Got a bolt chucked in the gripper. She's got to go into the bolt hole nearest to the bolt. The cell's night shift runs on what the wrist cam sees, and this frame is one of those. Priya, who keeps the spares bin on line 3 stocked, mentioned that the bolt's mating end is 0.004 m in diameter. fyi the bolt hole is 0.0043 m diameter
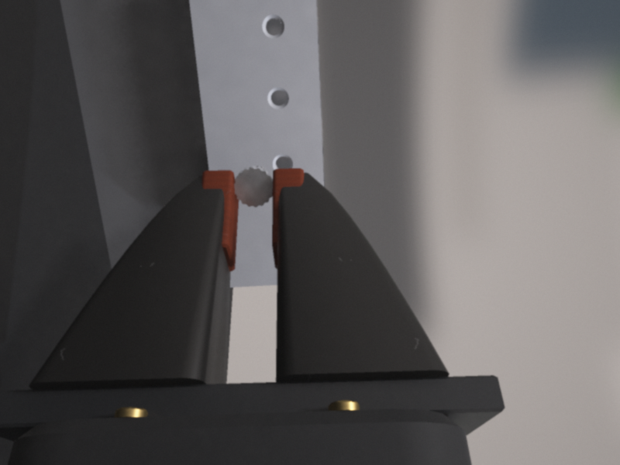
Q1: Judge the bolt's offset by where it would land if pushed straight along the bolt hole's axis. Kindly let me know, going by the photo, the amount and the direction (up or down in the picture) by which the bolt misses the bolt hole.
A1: Down, 1 mm
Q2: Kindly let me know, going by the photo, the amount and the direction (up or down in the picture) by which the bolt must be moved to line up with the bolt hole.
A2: Up, 1 mm
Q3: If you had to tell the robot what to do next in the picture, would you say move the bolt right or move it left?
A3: I'd say move it right.
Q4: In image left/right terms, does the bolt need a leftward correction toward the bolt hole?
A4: No
